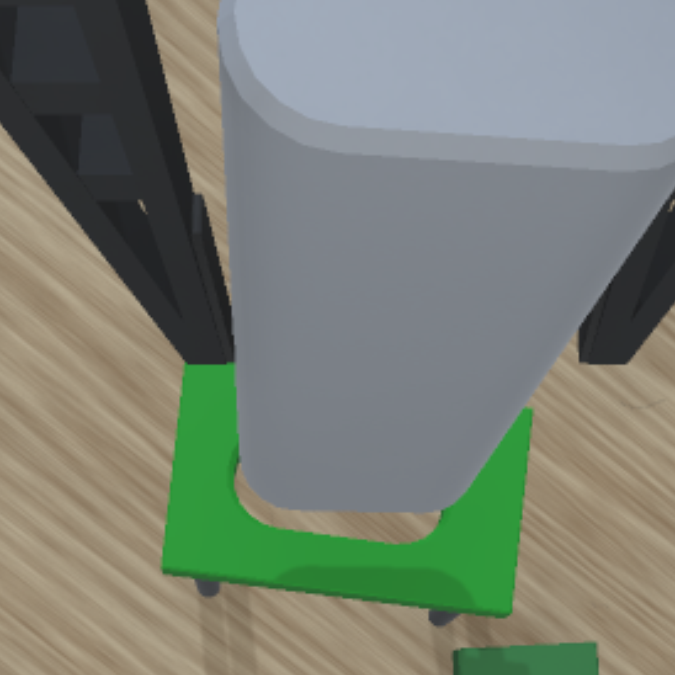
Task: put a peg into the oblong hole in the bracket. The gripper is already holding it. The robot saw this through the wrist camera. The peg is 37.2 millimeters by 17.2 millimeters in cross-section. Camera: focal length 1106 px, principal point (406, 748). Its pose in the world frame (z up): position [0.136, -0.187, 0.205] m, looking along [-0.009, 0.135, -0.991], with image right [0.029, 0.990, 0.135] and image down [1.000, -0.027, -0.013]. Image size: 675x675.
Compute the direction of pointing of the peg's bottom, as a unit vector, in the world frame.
[0.03, 0.00, -1.00]

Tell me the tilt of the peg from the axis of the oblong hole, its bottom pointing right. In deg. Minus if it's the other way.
0
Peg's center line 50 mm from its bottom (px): (397, 328)

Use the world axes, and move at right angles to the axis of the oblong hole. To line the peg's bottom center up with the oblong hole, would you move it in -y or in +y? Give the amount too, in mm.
-y, 1 mm
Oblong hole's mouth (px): (342, 485)
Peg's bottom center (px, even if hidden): (358, 460)

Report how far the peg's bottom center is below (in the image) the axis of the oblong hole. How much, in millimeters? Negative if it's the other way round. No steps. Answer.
0
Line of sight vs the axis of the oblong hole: 15°

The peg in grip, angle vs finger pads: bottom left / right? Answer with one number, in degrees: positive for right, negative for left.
-8
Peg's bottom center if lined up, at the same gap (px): (350, 459)
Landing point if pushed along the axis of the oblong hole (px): (349, 485)

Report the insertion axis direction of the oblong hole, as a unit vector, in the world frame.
[0.00, 0.00, -1.00]

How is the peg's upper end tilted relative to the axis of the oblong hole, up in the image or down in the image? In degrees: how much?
Up, 2°
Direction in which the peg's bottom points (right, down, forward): [-0.13, 0.04, 0.99]

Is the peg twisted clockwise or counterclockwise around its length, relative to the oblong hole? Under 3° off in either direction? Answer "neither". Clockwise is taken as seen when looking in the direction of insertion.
Counterclockwise

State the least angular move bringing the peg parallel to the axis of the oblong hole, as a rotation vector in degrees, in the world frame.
[0, 2, 0]
